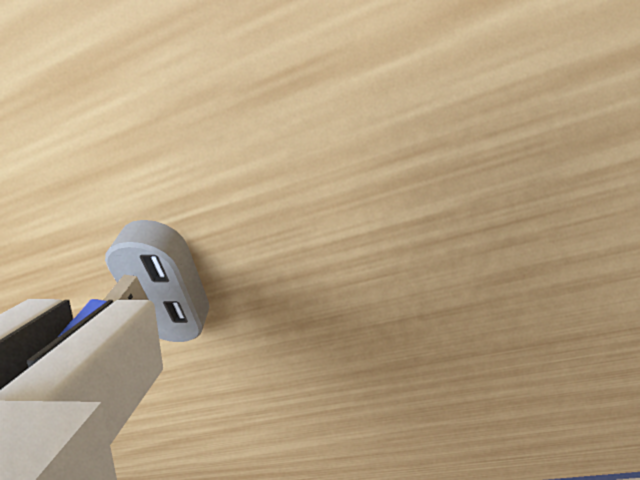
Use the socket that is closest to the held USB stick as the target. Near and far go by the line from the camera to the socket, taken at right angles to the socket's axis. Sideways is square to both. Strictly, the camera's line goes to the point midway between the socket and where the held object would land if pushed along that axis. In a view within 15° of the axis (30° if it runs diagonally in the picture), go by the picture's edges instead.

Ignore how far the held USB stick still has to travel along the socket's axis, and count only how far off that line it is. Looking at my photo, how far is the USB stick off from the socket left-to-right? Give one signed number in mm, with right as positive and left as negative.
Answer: -2.1 mm
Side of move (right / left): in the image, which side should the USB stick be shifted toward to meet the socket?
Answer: Right
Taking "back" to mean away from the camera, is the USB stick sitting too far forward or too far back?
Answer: too far forward
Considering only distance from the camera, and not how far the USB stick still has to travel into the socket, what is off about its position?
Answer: It is too close to the camera
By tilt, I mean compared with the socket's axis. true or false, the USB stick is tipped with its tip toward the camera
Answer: true
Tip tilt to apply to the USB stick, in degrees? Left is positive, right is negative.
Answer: +7.9°
